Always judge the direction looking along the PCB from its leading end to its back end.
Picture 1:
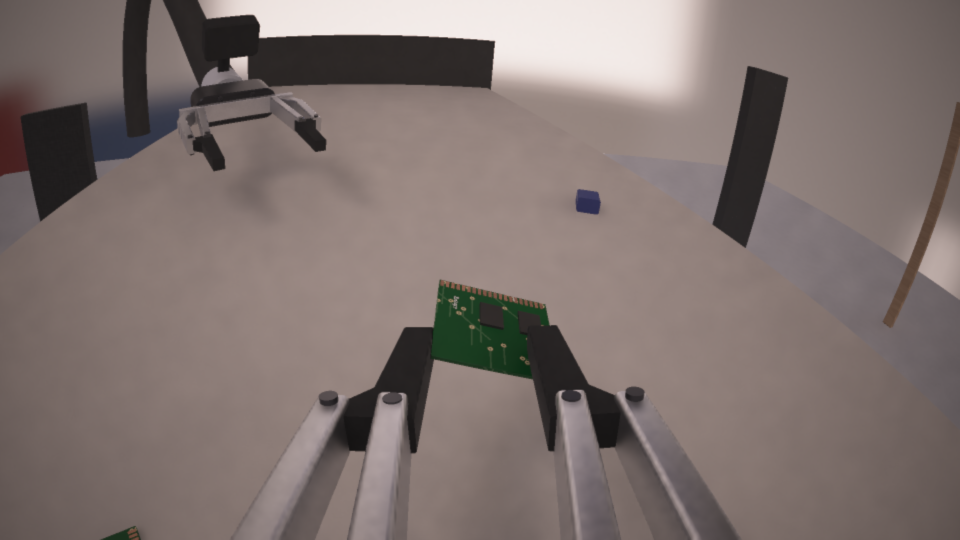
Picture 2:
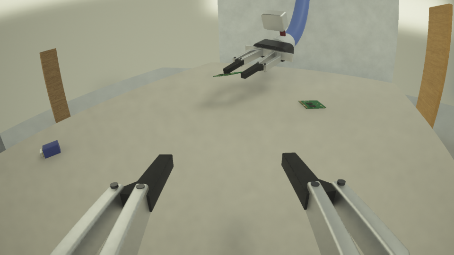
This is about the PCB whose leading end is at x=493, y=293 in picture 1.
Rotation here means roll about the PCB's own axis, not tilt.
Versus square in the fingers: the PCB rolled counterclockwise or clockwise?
counterclockwise
